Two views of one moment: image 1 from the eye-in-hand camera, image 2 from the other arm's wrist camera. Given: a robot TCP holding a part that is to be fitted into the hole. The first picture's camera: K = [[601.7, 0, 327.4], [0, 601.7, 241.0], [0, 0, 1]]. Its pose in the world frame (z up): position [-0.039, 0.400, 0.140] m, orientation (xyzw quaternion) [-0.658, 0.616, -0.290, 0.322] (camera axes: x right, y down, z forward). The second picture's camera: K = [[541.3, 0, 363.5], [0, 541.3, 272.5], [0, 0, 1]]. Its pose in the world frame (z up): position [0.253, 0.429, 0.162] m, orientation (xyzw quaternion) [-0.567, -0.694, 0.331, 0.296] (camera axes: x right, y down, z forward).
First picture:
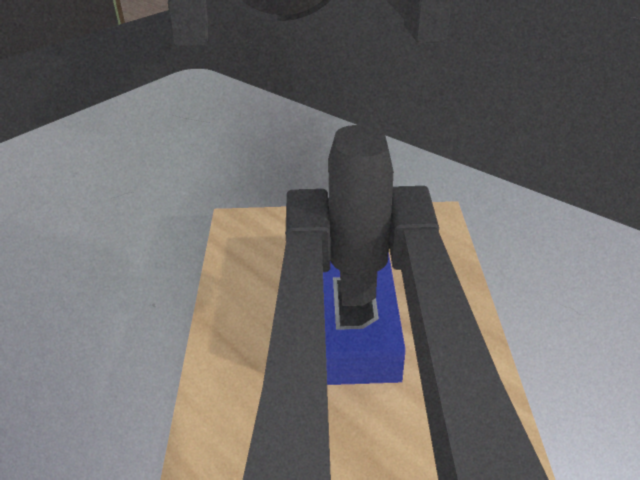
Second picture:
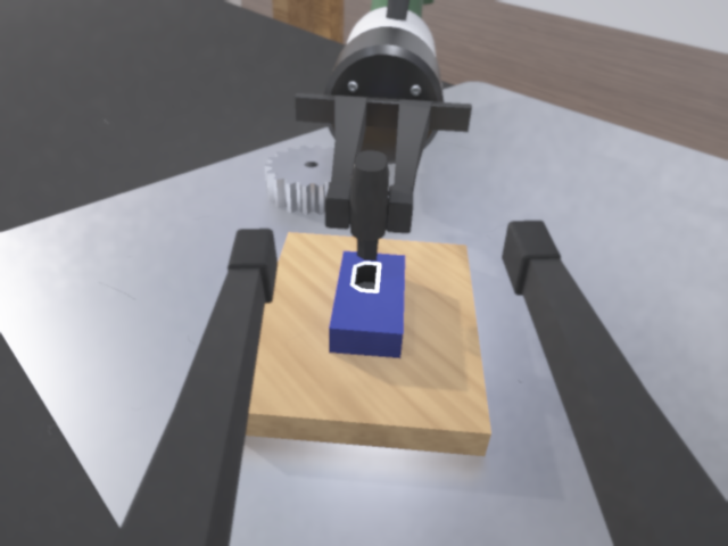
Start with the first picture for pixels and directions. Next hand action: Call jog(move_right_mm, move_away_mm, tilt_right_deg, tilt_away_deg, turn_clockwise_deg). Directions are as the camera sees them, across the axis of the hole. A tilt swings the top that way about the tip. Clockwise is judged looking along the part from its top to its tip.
jog(-0.4, 4.8, 0, -3, 0)
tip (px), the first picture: (357, 283)
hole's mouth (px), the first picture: (355, 301)
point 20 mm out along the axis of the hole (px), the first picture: (356, 243)
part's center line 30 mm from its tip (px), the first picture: (359, 179)
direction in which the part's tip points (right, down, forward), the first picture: [0.01, 0.81, 0.58]
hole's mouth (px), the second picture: (365, 276)
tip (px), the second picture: (367, 247)
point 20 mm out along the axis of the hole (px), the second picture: (367, 235)
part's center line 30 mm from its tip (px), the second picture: (370, 184)
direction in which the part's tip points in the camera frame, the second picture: [-0.02, 0.76, 0.65]
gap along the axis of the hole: 11.0 mm
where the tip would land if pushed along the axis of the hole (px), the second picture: (366, 269)
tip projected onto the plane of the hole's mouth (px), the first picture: (356, 314)
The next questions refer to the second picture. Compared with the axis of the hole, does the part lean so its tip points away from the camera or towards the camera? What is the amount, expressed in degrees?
away, 3°
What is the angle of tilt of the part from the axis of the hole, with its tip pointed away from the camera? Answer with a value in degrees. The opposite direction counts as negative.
3
